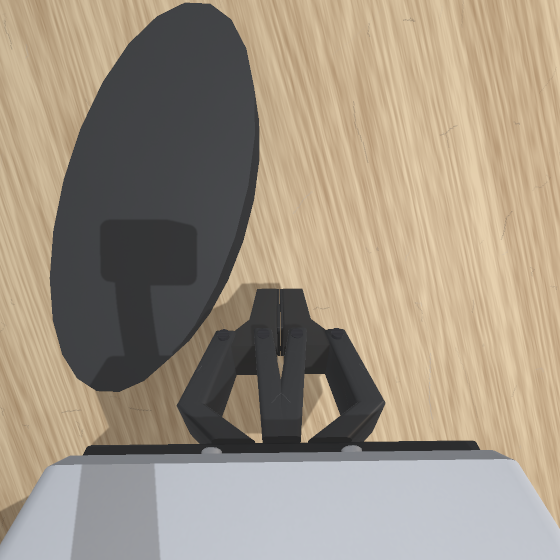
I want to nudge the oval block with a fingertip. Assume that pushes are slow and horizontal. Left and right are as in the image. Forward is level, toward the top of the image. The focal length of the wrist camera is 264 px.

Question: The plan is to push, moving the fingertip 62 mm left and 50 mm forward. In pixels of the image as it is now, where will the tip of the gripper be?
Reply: (149, 198)

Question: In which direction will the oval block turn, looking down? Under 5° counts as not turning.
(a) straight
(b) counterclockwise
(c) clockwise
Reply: a
